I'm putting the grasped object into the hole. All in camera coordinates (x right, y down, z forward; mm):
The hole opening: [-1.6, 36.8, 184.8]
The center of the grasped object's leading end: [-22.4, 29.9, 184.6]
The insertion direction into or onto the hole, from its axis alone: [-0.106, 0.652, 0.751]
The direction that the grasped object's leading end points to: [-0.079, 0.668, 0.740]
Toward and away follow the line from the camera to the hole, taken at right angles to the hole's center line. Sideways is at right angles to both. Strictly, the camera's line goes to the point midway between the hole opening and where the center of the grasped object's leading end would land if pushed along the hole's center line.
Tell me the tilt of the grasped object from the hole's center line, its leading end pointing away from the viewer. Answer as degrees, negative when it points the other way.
-1
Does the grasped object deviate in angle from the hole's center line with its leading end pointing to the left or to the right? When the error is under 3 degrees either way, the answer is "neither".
neither
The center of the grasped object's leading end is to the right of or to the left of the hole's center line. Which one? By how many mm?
left, 21.4 mm
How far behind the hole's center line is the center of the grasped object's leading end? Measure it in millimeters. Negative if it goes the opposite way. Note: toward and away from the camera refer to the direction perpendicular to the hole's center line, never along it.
3.9
